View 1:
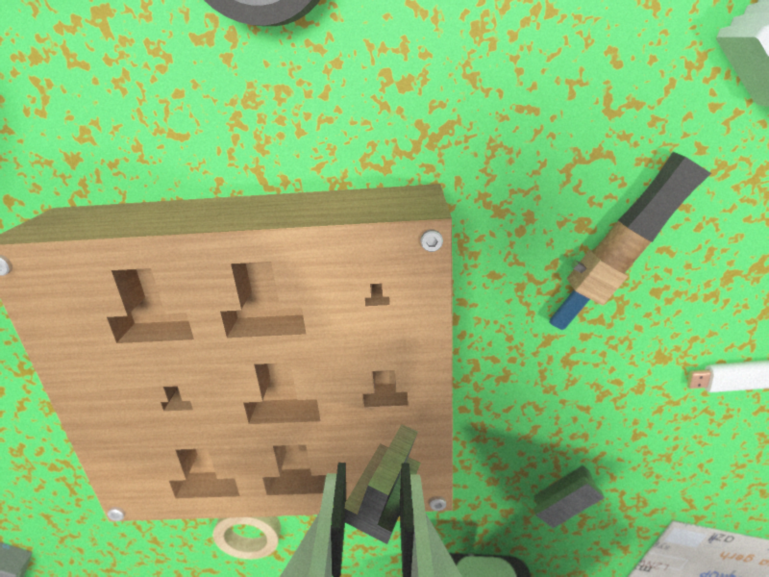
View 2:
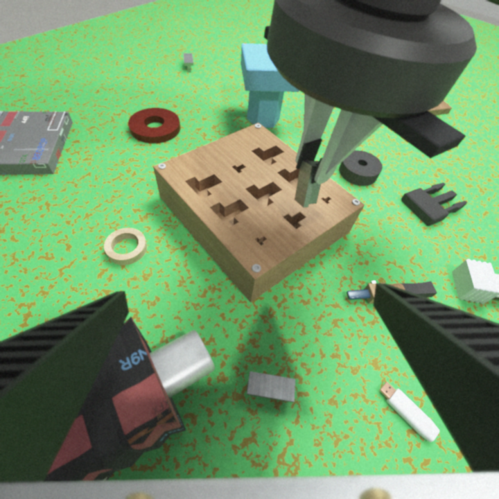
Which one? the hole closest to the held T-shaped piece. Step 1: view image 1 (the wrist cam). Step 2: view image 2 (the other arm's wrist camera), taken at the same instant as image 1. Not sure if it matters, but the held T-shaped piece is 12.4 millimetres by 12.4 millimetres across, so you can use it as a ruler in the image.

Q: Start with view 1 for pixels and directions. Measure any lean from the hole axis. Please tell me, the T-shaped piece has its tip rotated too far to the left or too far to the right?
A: Too far to the right.

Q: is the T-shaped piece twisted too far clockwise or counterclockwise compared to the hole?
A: clockwise

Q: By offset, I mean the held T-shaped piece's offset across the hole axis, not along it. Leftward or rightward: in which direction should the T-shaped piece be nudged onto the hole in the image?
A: Leftward

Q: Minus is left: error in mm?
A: 5 mm

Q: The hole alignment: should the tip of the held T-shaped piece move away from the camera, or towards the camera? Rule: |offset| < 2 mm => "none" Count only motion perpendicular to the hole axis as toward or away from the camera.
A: none

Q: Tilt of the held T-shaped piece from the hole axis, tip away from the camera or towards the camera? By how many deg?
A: 13 degrees away

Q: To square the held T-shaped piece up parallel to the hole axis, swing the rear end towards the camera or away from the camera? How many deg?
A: 13 degrees away
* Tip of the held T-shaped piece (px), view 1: (403, 445)
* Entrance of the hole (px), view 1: (384, 389)
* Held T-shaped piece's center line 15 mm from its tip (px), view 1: (386, 478)
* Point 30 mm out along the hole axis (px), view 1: (383, 463)
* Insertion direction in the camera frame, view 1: [0.02, -0.46, 0.89]
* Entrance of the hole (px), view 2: (296, 218)
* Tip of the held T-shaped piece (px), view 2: (306, 202)
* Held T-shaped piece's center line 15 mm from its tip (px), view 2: (311, 181)
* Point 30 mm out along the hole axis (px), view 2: (305, 188)
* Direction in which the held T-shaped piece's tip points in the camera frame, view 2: [-0.07, 0.82, 0.56]
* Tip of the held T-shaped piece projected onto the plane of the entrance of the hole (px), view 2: (299, 224)
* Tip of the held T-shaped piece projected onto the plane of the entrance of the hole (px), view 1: (401, 393)

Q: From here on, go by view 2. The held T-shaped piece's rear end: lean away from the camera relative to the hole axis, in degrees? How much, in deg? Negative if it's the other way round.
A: 20
